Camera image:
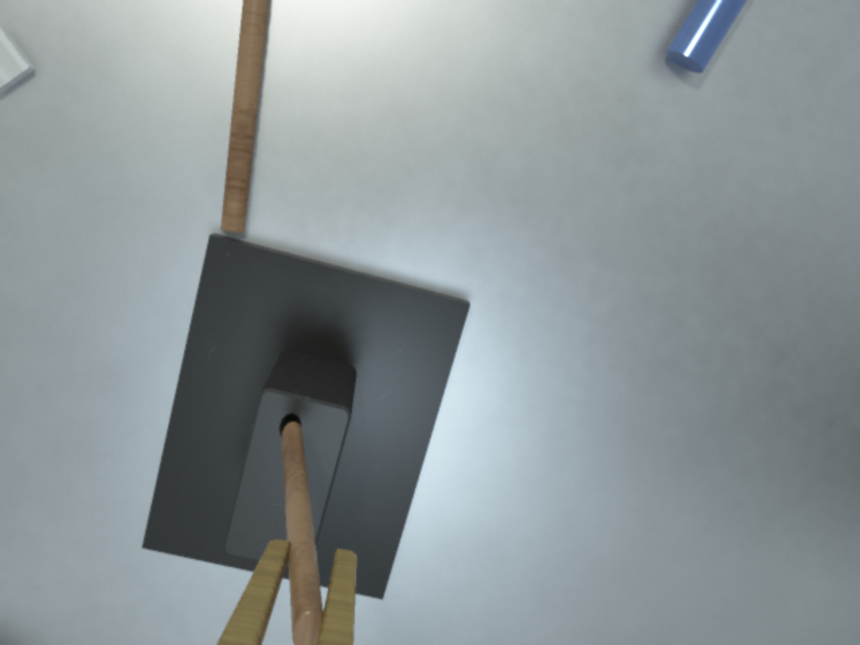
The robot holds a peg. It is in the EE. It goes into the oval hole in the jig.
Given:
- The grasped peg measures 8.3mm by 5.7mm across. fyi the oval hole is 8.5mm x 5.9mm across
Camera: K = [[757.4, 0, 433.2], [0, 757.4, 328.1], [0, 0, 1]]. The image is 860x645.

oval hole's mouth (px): (290, 427)
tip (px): (292, 435)
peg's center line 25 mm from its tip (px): (295, 475)
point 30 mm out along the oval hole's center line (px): (275, 468)
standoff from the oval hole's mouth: 11.1 mm
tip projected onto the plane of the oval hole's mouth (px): (296, 421)
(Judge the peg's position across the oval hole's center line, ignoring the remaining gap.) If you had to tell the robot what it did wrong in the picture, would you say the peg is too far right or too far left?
I'd say it's too far right.
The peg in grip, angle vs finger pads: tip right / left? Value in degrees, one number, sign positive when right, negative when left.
-11
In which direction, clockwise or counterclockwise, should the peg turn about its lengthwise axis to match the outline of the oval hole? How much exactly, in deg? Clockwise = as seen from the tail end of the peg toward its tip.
5 degrees clockwise
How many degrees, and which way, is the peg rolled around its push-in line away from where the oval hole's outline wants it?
5° counterclockwise.
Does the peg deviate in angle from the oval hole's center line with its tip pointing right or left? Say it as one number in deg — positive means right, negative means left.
-9
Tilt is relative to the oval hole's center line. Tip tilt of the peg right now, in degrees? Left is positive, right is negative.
+9°
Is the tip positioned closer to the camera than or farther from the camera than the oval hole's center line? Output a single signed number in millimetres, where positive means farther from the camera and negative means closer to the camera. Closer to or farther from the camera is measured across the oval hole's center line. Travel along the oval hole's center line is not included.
-2.3
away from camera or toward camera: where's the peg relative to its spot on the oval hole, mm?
toward camera, 2.3 mm
